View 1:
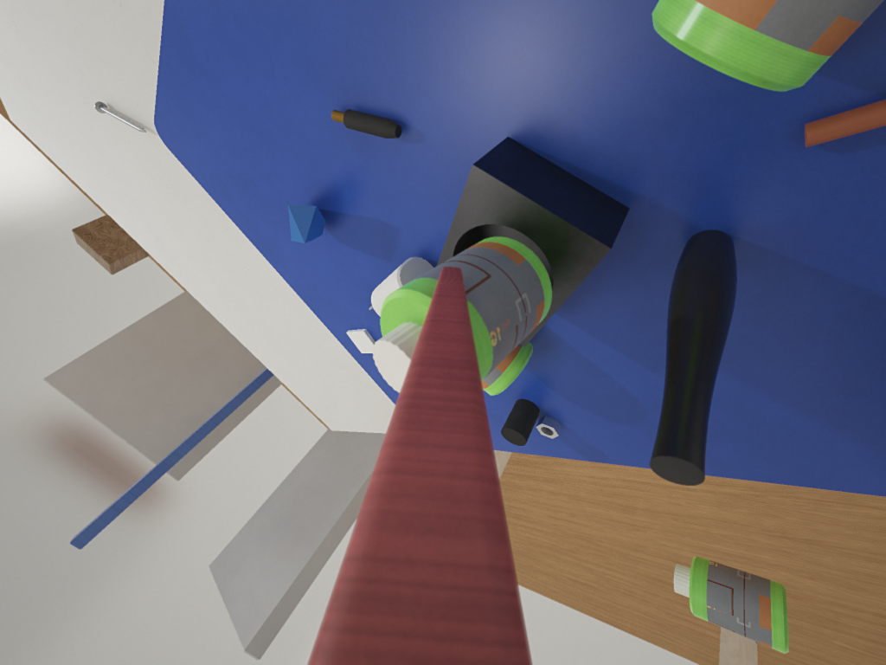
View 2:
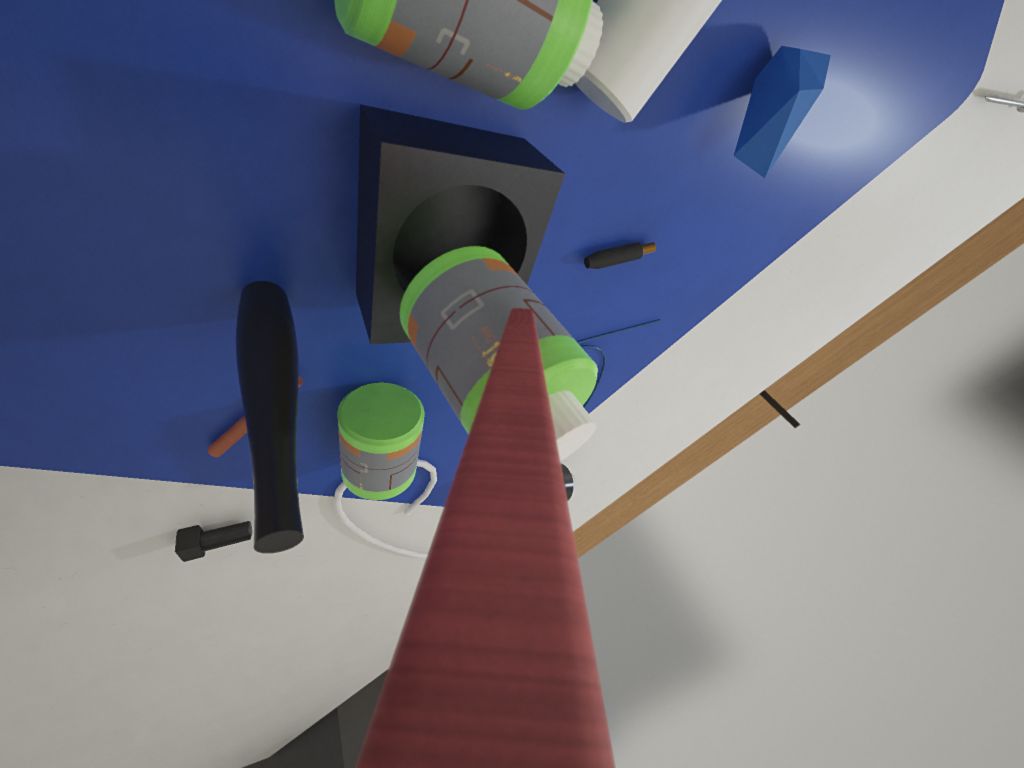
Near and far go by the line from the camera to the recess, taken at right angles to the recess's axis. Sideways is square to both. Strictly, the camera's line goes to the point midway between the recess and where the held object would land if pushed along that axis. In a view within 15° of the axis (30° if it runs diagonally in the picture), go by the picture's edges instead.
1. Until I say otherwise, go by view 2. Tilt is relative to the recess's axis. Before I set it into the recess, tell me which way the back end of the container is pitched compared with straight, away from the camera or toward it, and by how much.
Away from the camera by 10°
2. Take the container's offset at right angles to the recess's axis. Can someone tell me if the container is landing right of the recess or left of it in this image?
It's landing left of it.
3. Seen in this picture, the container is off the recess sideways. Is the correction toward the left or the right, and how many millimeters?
Toward the right, 10 mm
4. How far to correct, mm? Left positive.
-10 mm
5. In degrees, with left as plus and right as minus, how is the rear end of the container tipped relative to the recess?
-6°
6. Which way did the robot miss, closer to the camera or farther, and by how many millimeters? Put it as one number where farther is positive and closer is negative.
+4 mm
